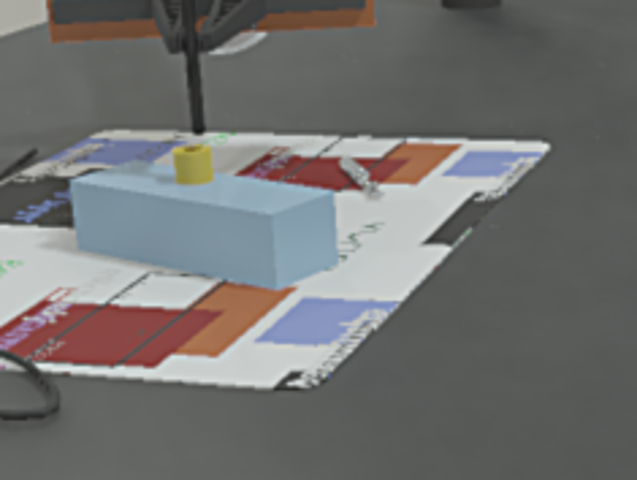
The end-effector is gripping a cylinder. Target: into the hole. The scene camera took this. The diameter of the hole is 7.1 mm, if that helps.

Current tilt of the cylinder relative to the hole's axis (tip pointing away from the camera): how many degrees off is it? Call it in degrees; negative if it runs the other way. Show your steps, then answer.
If it were straight, the cylinder would be seen about 77° from end-on
It's seen about 81° from end-on
Its tail end leans 81 - 77 = 4° away from the camera, so its tip points towards the camera
=> -4
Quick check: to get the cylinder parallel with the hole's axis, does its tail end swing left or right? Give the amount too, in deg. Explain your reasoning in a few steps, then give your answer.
Tip at [199, 134]
30 mm back along its center line: [192, 56]
If it were straight, that would be at [192, 56]
The difference has a component of 0.0 px right
At about 2.66 px/mm, that's 0.0 / 2.66 = 0.0 mm
Its tail end leans asin(0.0 / 30) = 0° that way
=> 0°
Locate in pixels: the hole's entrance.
[192, 149]
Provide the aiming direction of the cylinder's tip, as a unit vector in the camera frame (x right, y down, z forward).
[0.05, 0.95, 0.30]
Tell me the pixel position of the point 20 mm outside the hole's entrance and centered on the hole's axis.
[187, 97]
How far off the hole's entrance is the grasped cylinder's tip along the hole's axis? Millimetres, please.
5.1 mm
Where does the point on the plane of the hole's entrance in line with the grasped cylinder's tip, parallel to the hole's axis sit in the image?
[200, 147]
